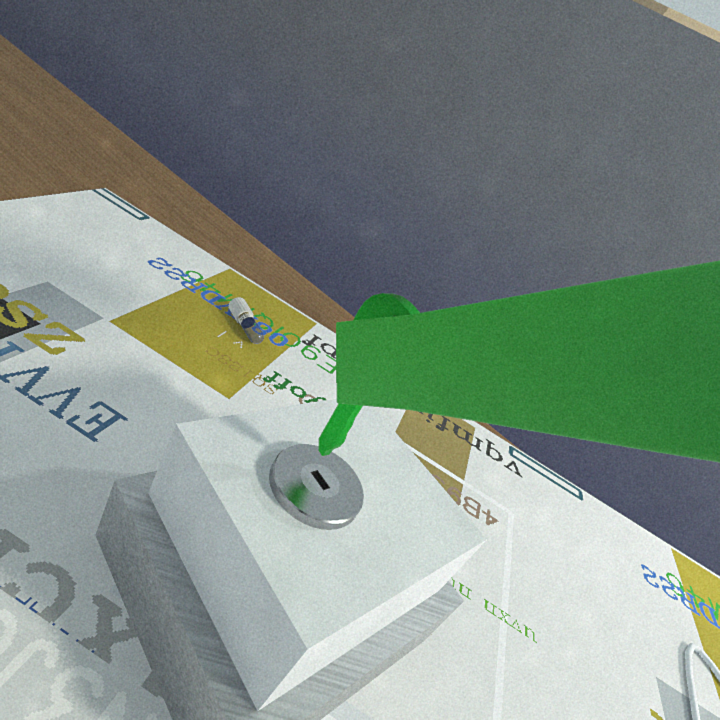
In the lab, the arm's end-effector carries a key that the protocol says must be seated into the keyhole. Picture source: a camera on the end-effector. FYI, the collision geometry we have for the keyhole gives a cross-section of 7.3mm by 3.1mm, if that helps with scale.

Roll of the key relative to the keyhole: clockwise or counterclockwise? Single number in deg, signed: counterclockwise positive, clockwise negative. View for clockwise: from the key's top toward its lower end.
-5

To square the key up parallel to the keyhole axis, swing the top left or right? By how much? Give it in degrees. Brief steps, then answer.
Lower end at (323, 452)
50 mm back along its center line: (399, 325)
If it were straight, that would be at (404, 322)
The difference has a component of 3.0 px left
At about 3.9 px/mm, that's 3.0 / 3.9 = 0.8 mm
Its top leans asin(0.8 / 50) = 1° that way, so its lower end points right
Answer: 1 degree right

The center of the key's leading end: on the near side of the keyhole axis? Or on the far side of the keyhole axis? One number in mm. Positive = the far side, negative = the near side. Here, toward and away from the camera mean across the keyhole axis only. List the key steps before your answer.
Lower end at (323, 452), keyhole at (320, 480)
Gap along the axis ≈ 7.6 mm
Pushed straight in, it lands at (313, 469)
Its miss has a component of 5.7 px to the far side
Scale that way ≈ 2.19 px/mm
Offset = 5.7 / 2.19 = 2.6 mm
Answer: 2.6

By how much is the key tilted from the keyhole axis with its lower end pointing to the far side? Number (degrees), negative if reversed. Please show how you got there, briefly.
If it were straight, the key would be seen about 51° from end-on
It's seen about 48° from end-on
Its top leans 51 - 48 = 3° to the near side, so its lower end points to the far side
Answer: 3

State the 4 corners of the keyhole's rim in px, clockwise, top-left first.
(310, 472), (317, 470), (330, 488), (323, 490)

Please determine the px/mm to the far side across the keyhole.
2.2

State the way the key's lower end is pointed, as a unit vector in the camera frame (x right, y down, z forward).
[-0.42, 0.74, 0.53]

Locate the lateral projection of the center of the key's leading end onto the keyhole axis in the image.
(330, 463)
